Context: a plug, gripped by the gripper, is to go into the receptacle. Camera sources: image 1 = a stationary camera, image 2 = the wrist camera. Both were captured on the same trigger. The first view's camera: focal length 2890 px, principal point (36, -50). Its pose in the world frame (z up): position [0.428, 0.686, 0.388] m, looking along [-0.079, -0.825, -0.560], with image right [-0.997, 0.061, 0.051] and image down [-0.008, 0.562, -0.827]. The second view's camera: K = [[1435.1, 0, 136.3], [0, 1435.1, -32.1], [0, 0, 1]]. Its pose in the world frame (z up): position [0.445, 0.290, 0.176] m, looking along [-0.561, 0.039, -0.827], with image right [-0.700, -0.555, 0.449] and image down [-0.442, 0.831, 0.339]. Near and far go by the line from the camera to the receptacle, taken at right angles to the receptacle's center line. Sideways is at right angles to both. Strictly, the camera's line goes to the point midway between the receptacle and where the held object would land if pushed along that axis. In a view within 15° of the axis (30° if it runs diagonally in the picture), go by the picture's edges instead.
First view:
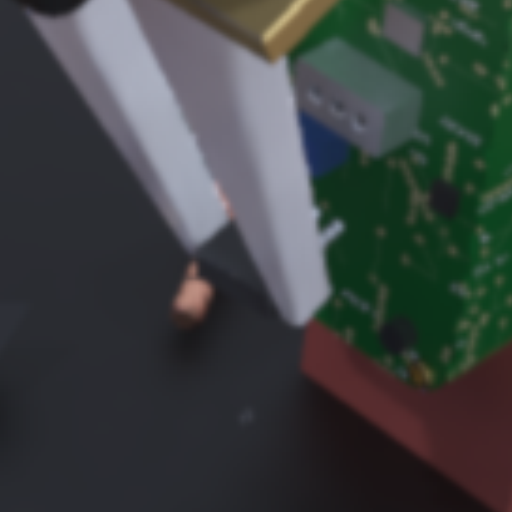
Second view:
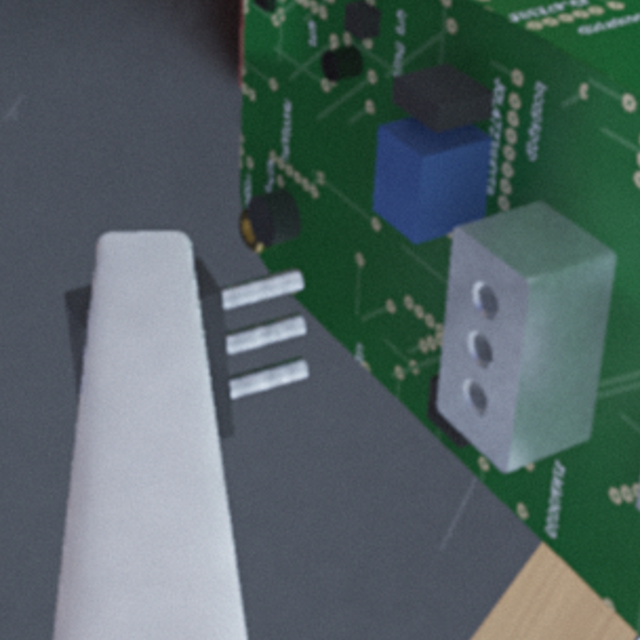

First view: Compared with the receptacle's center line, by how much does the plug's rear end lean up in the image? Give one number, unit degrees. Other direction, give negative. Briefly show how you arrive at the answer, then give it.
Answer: Leading end at (314, 212)
20 mm back along its center line: (238, 280)
If it were straight, that would be at (230, 261)
The difference has a component of 20.6 px down in the image
At about 6.12 px/mm, that's 20.6 / 6.12 = 3.4 mm
Its rear end leans asin(3.4 / 20) = 10° that way, so its leading end points up in the image
Answer: -10
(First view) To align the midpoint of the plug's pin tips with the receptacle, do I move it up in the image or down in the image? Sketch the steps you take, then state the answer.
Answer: Leading end at (314, 212), receptacle at (337, 107)
Gap along the axis ≈ 8.2 mm
Pushed straight in, it lands at (347, 193)
Its miss has a component of 80.0 px down in the image
Scale that way ≈ 5.95 px/mm
Offset = 80.0 / 5.95 = 13.4 mm
Answer: Up
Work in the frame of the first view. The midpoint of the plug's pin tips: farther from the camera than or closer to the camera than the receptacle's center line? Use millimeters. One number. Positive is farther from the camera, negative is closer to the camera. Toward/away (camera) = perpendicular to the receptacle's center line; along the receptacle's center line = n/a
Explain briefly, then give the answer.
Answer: The first view: leading end at (314, 212), receptacle at (337, 107)
The second view: leading end at (301, 323), receptacle at (480, 349)
Let g be the gap along the axis, d the offset away from the first view's camera, and s the offset downward in the first view
s ≈ 13.5 mm
In the first view it looks 12.0 mm out along the axis: 0.78 g + 0.63 d - 0.01 s = 12.0
In the second view it looks -7.7 mm across the axis (down is positive): -0.99 d + 0.11 s = -7.7
Solving: g = 8.1 mm, d = 9.3 mm
Answer: 9.3
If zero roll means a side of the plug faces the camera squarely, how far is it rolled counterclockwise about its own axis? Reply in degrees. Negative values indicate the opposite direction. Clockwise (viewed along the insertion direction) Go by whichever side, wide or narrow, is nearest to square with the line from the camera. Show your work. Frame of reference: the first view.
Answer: Across its leading end, its midline runs from (286, 197) to (342, 228)
Square to the camera, that would run from (290, 186) to (338, 239)
So it's rolled about 33° counterclockwise
Answer: 33
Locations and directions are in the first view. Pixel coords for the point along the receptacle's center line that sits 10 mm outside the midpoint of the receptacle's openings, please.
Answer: (296, 130)
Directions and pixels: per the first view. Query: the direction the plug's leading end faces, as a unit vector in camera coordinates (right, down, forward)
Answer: [0.68, -0.51, 0.53]
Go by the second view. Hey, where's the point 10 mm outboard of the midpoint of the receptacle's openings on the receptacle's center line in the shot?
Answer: (386, 383)
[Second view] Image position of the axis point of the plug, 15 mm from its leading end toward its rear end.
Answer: (151, 364)
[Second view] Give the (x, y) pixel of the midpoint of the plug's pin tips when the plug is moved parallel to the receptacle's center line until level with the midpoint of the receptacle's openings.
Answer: (372, 299)
